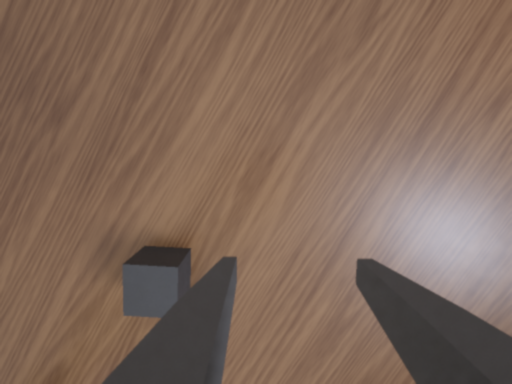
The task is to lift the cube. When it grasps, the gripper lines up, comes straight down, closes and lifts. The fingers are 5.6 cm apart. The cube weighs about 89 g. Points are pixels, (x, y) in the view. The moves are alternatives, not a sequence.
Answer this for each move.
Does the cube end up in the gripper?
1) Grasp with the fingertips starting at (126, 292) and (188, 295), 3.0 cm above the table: Yes
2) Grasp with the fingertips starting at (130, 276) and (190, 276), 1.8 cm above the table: Yes
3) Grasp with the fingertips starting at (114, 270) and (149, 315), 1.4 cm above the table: No
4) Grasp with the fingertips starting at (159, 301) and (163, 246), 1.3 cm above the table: Yes
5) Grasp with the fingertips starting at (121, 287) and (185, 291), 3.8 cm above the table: Yes
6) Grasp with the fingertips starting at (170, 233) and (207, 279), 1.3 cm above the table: No
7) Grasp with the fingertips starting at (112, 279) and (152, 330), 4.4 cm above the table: No
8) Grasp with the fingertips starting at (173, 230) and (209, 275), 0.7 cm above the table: No
